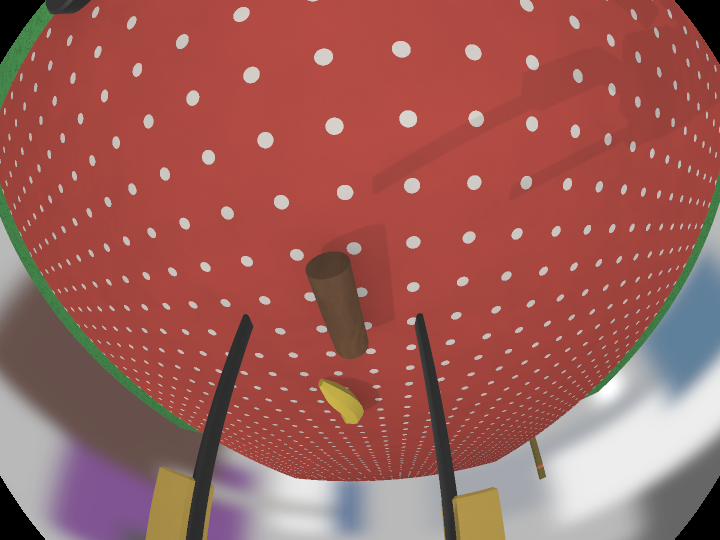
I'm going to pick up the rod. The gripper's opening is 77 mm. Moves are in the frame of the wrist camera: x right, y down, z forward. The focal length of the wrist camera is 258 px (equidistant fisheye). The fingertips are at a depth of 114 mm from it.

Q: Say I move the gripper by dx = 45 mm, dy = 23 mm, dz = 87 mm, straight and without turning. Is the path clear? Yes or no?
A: No
